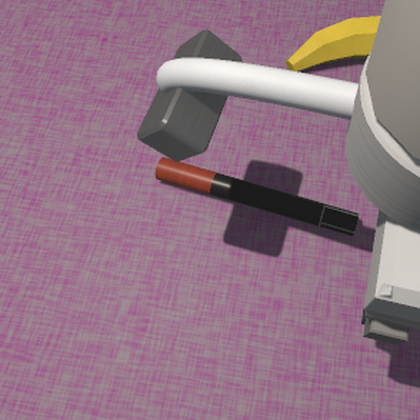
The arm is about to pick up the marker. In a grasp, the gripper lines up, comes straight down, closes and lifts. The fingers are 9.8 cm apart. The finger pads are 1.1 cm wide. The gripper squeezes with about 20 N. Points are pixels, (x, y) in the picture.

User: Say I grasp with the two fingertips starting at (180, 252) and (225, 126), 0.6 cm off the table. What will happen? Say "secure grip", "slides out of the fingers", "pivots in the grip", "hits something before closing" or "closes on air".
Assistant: secure grip
